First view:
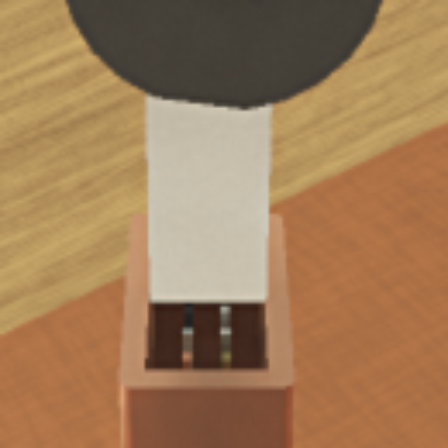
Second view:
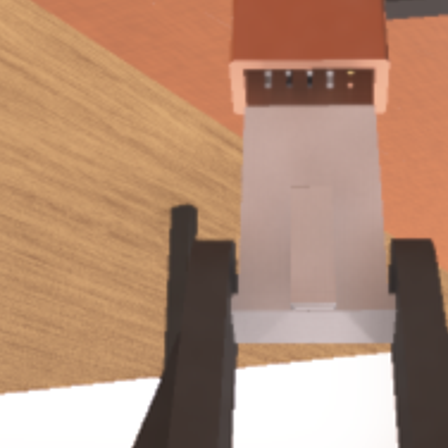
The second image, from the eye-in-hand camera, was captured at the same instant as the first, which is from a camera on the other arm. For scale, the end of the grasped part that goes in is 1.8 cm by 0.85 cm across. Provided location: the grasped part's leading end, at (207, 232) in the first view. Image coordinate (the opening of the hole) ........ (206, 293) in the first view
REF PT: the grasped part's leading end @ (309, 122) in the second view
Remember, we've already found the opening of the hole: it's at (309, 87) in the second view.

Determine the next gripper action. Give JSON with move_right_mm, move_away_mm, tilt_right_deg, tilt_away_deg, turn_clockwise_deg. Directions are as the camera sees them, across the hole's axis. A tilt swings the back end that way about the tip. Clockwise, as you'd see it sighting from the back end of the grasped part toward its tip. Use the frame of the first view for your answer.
{"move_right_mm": -0.1, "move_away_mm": 0.0, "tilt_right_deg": 0, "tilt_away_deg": 0, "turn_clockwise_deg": 0}
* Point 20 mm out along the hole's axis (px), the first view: (206, 75)
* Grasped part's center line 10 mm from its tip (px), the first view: (208, 123)
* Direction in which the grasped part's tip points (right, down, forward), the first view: [0.00, 0.87, 0.49]
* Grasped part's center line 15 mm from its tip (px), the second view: (311, 218)
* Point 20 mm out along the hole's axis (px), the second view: (311, 212)
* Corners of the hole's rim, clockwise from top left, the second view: (243, 69), (375, 67), (373, 106), (246, 107)
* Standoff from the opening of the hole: 5.9 mm
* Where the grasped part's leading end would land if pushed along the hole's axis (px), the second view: (309, 87)
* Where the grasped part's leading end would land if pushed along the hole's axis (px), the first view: (207, 293)
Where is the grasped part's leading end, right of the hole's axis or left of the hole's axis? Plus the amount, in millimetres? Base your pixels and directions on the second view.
0.0 mm
